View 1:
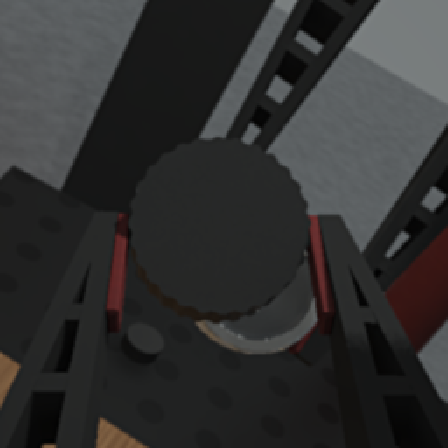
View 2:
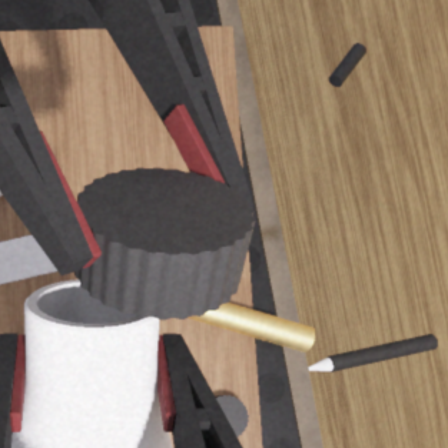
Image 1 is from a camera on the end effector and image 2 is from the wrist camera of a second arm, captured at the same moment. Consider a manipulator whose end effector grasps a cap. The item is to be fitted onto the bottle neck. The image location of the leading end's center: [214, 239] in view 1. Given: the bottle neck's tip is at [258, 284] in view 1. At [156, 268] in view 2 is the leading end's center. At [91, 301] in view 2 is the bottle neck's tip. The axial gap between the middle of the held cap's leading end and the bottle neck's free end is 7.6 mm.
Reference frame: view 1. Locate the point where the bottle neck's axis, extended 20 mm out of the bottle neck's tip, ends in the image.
[259, 291]
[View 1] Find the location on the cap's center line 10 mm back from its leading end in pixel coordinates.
[219, 227]
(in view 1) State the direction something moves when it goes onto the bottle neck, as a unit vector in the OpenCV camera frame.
[0.06, 0.03, 1.00]
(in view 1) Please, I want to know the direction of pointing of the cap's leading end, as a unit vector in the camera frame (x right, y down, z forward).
[-0.07, 0.25, 0.97]
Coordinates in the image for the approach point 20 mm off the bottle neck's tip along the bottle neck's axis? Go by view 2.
[93, 201]
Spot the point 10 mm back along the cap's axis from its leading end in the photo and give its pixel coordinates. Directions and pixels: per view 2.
[162, 222]
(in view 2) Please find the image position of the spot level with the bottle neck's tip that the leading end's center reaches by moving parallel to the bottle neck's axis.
[153, 305]
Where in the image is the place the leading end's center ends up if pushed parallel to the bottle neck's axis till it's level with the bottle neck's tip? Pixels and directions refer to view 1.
[216, 239]
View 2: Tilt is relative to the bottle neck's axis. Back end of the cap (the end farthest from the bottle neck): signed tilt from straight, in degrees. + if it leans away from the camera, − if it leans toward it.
-15°
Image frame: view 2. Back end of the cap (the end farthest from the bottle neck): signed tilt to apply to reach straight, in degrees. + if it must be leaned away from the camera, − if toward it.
15°
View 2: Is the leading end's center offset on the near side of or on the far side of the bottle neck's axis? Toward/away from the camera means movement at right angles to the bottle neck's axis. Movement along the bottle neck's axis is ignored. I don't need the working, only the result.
Near side
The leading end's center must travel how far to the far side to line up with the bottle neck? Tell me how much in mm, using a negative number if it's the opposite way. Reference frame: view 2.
1.1
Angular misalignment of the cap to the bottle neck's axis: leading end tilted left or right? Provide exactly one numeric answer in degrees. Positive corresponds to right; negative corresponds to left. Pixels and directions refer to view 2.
-3
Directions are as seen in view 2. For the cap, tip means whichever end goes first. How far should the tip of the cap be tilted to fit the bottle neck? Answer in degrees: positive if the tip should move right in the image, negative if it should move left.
+3°
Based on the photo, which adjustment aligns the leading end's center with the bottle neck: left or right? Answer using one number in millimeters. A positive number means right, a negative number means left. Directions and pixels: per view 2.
-12.2
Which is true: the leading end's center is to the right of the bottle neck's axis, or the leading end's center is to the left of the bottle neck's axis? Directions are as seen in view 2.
Right
